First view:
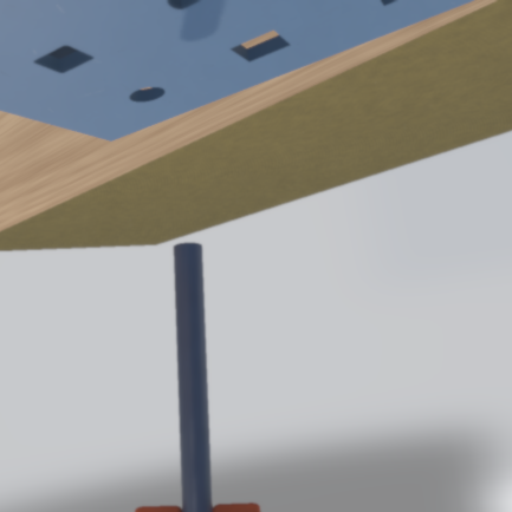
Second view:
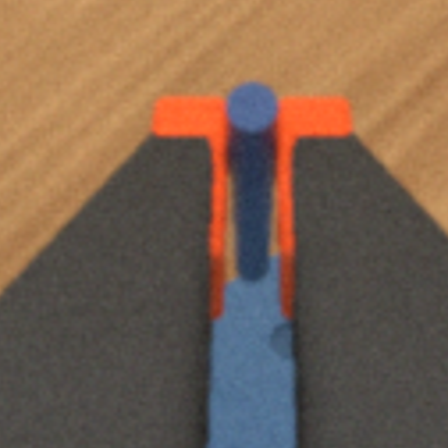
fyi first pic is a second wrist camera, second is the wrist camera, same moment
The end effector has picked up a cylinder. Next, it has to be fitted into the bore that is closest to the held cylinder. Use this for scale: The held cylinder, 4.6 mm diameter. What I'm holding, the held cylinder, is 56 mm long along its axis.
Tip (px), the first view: (187, 246)
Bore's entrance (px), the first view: (147, 94)
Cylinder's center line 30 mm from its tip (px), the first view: (194, 439)
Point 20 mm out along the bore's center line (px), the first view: (170, 223)
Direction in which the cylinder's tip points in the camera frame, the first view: [-0.03, -0.99, 0.12]
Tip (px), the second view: (252, 264)
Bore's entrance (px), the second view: (289, 340)
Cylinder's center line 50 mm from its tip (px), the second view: (252, 128)
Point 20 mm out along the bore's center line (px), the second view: (271, 288)
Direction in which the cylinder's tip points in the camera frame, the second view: [0.00, 0.40, 0.92]
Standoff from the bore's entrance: 24 mm
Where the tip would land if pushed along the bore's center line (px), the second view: (275, 328)
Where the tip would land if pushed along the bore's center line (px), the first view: (160, 96)
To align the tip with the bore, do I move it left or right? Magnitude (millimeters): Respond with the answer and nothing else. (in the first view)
Left, 2 mm
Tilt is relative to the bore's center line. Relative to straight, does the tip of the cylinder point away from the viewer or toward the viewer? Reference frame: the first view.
away
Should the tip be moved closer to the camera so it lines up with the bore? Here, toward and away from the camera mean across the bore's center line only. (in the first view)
Yes
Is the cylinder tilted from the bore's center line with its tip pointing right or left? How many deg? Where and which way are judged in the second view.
Left, 5.1°
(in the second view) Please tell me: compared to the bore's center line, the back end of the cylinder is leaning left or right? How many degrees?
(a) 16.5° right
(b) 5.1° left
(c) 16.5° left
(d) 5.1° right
d
